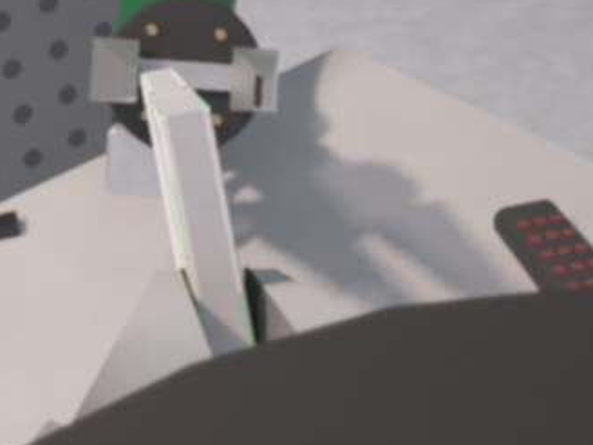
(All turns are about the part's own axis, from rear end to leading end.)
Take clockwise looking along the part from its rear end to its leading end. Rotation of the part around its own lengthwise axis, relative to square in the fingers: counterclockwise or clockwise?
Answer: Counterclockwise
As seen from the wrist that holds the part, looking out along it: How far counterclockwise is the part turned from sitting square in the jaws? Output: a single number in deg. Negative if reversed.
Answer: 9.3
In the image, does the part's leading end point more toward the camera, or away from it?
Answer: Away
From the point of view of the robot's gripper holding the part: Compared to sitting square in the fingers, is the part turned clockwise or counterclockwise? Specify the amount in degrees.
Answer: Counterclockwise, 9.3°
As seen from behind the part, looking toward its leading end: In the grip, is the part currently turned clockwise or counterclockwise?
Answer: Counterclockwise
